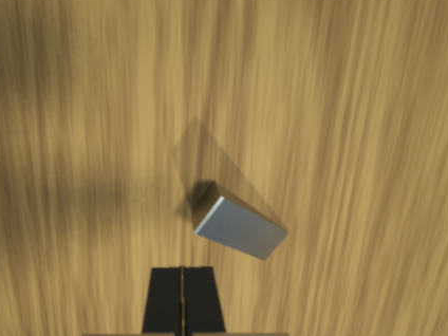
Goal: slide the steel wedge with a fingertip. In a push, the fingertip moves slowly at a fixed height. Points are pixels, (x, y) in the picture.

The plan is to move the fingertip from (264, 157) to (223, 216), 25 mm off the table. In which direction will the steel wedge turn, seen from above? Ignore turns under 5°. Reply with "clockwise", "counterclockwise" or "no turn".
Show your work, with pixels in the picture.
In the picture, it goes mostly down.
The center of mass is at (232, 220). Projected to the push's height, it's at (234, 225).
The push's line passes left of the center of mass.
Pushing down, left of the center of mass, turns it counterclockwise.
Answer: counterclockwise
